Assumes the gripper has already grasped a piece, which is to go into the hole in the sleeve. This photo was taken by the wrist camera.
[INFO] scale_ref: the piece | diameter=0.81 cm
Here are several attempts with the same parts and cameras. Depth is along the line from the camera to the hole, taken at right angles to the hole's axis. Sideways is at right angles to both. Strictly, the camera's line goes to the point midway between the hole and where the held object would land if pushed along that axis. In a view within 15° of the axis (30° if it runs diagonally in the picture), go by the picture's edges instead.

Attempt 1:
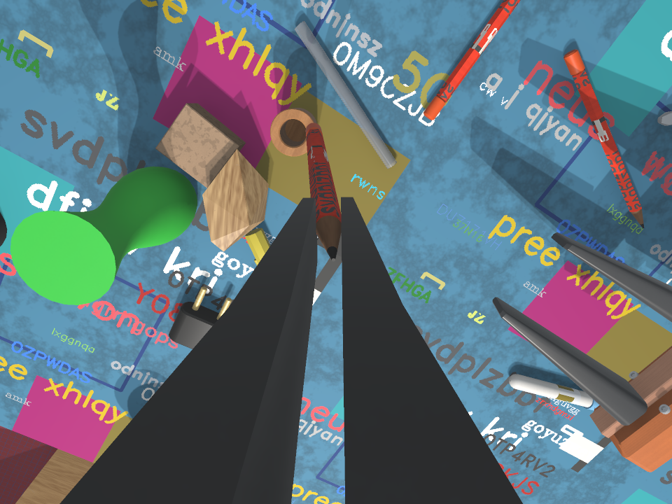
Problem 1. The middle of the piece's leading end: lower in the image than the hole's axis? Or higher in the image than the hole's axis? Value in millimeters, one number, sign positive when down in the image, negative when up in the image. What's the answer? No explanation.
-2.1

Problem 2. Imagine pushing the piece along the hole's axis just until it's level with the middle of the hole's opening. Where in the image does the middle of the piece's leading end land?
(314, 128)

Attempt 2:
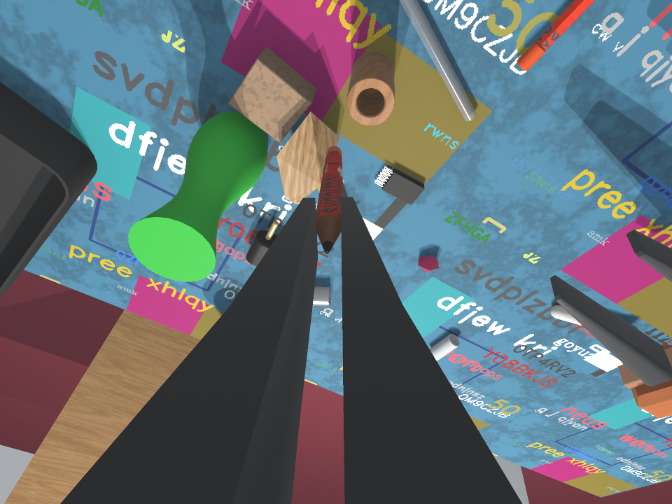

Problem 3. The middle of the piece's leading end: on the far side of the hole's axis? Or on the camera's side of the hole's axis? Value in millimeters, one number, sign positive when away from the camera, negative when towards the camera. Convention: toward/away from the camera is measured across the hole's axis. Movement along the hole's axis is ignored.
23.3

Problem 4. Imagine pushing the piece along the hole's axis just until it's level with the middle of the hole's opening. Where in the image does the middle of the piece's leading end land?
(336, 139)

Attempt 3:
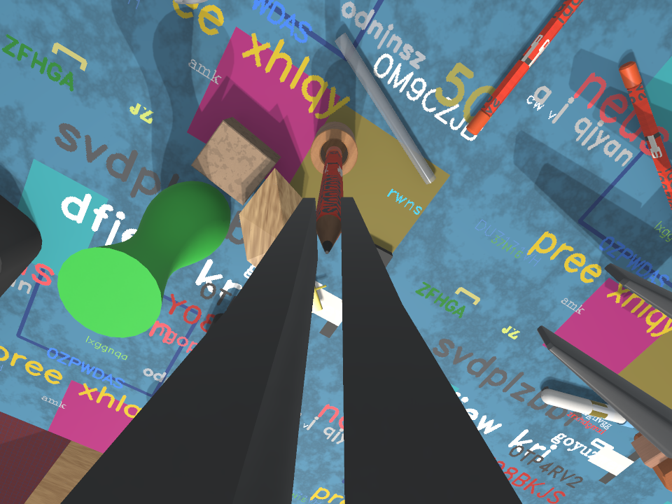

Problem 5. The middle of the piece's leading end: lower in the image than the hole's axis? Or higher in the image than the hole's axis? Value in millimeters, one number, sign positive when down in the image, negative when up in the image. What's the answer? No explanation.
0.0

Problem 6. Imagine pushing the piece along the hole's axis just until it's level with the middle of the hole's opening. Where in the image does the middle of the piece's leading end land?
(334, 153)

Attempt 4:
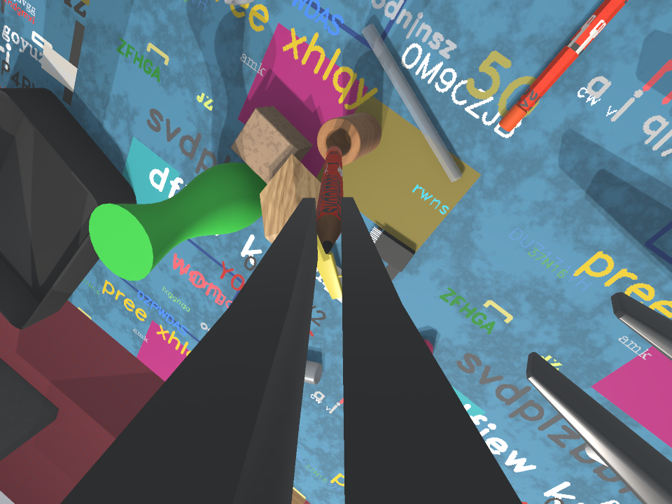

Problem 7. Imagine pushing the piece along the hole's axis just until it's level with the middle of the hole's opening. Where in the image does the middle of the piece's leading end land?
(339, 151)

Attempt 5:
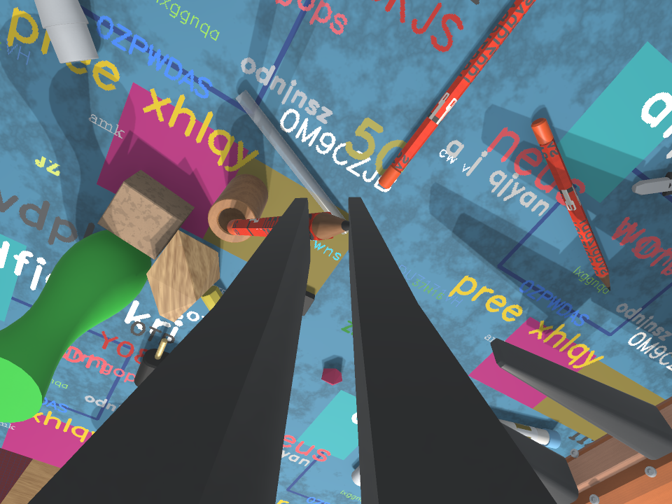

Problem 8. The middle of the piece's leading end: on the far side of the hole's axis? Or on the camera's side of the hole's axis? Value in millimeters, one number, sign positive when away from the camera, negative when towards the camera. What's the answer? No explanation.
1.3

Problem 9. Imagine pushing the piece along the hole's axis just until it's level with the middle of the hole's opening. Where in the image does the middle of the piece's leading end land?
(235, 225)

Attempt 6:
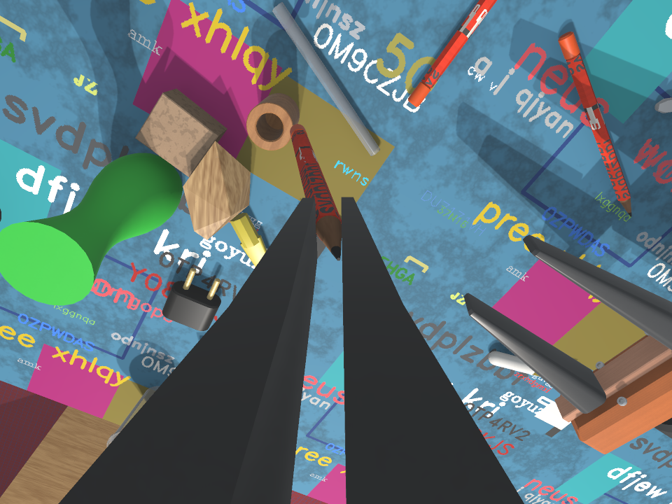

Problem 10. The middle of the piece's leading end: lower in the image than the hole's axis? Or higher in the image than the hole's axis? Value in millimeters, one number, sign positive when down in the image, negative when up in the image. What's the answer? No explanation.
0.0

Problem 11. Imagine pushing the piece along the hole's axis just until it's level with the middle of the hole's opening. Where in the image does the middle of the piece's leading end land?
(299, 127)
